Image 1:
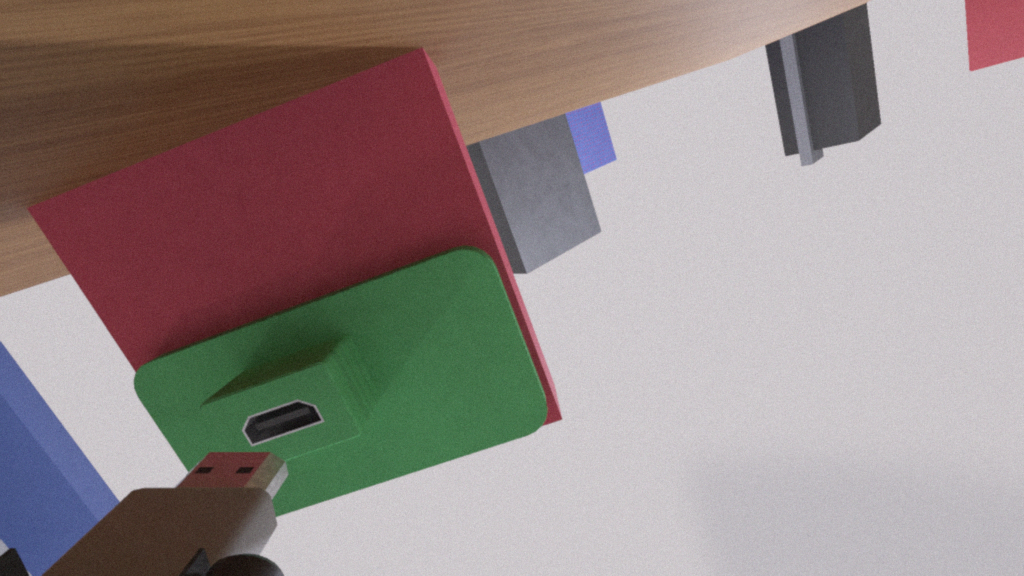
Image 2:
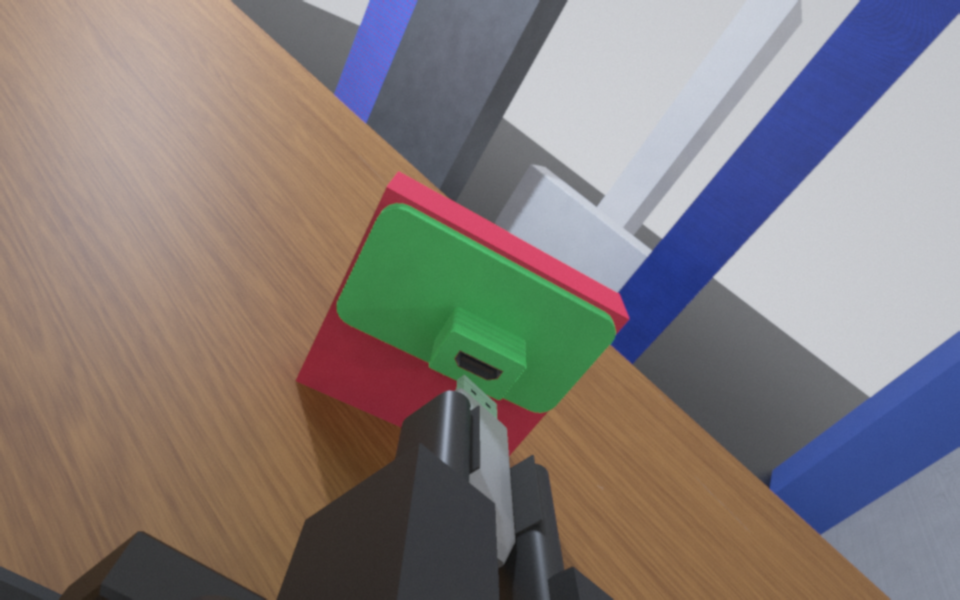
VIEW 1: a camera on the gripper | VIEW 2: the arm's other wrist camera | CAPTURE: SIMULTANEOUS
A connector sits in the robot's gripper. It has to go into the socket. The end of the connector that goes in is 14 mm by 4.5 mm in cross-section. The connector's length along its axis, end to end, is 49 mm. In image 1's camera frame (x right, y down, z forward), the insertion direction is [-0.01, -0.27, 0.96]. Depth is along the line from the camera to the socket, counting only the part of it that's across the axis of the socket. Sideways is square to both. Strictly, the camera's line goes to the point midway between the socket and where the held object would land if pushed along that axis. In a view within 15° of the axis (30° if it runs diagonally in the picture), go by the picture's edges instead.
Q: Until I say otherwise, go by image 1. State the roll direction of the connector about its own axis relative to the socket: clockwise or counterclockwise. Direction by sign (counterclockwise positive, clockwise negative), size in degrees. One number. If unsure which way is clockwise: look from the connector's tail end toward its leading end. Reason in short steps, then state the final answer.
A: Across its leading end, its midline runs from (200, 462) to (286, 462)
Matched to the socket, that would run from (206, 474) to (281, 450)
So it's rolled about 20° clockwise
Answer: -20
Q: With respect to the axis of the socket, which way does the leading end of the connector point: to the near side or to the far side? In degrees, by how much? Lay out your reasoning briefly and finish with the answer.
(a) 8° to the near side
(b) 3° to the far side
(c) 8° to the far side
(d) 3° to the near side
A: Leading end at (243, 462)
10 mm back along its center line: (202, 512)
If it were straight, that would be at (202, 509)
The difference has a component of 3.3 px to the far side
At about 5.81 px/mm, that's 3.3 / 5.81 = 0.6 mm
Its tail end leans asin(0.6 / 10) = 3° that way, so its leading end points to the near side
Answer: d
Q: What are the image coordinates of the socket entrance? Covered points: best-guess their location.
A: (280, 421)
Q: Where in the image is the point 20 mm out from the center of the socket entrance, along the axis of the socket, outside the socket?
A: (211, 498)
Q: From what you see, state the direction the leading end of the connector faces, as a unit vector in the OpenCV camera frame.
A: [0.00, -0.33, 0.94]
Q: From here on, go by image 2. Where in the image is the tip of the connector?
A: (474, 393)
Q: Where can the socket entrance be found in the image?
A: (477, 367)
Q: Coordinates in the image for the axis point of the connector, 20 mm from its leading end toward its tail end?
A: (474, 444)
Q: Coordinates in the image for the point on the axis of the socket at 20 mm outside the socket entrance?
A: (472, 412)
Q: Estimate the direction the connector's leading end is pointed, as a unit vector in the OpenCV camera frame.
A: [0.00, -0.47, 0.88]
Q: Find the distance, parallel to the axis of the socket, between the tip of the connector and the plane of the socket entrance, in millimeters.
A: 12.0 mm
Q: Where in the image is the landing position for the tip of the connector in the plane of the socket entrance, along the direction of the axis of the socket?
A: (477, 367)
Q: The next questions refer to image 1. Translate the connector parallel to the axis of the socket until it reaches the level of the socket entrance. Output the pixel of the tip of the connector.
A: (280, 420)
